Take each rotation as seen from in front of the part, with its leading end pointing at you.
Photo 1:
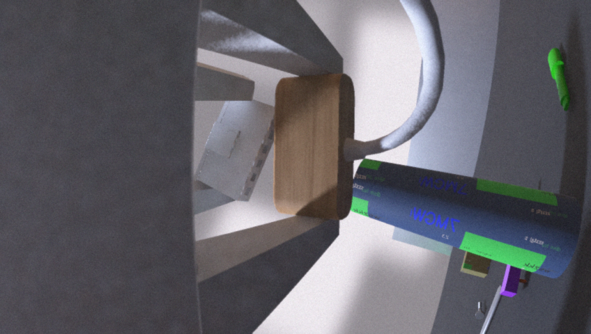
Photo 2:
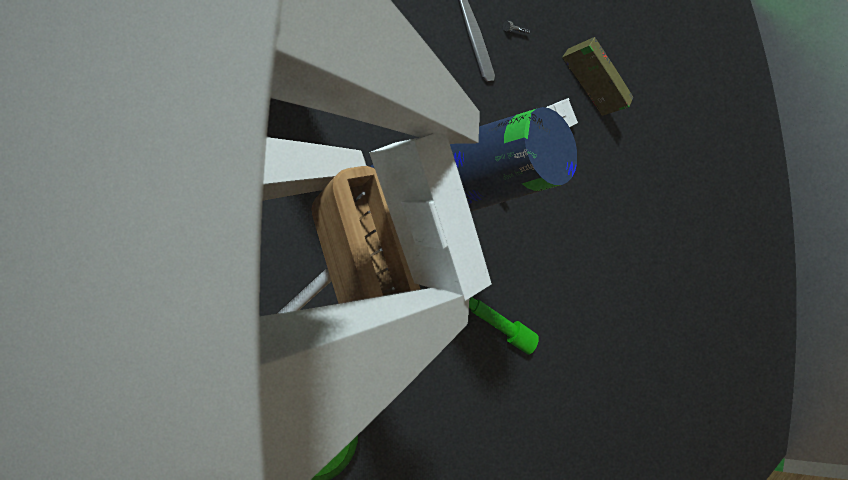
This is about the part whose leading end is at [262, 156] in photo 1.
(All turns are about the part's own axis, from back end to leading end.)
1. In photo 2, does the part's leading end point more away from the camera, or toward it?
away
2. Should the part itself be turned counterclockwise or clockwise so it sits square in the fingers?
counterclockwise
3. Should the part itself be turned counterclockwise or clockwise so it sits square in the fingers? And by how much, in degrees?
counterclockwise, 25°
